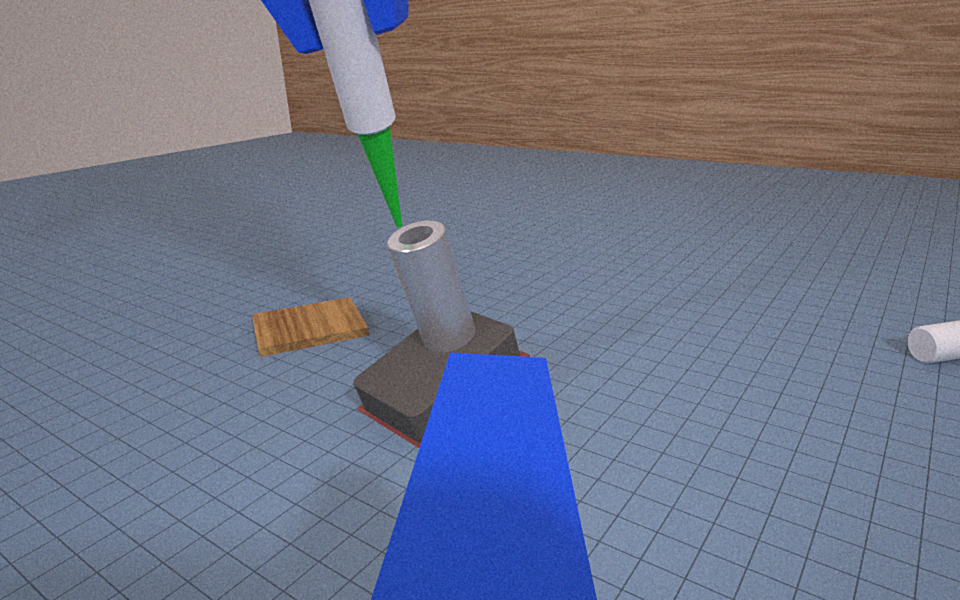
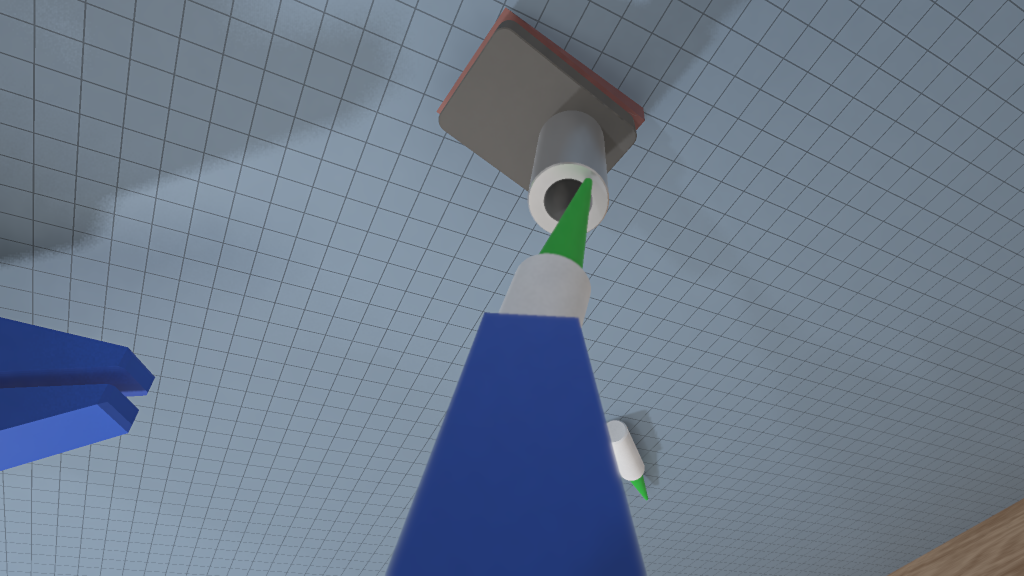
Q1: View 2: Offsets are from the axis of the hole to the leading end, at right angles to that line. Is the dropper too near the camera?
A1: Yes
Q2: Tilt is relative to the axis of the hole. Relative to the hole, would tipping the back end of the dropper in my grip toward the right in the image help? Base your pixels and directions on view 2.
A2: Yes
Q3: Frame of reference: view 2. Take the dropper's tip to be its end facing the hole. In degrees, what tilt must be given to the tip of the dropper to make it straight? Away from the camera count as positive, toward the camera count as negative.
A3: +7°
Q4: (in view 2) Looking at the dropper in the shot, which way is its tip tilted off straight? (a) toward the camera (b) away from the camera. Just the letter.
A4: a
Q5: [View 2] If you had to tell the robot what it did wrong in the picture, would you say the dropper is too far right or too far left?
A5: I'd say it's too far right.
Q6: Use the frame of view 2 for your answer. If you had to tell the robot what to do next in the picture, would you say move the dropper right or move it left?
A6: I'd say move it left.
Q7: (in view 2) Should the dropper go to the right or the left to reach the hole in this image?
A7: The left
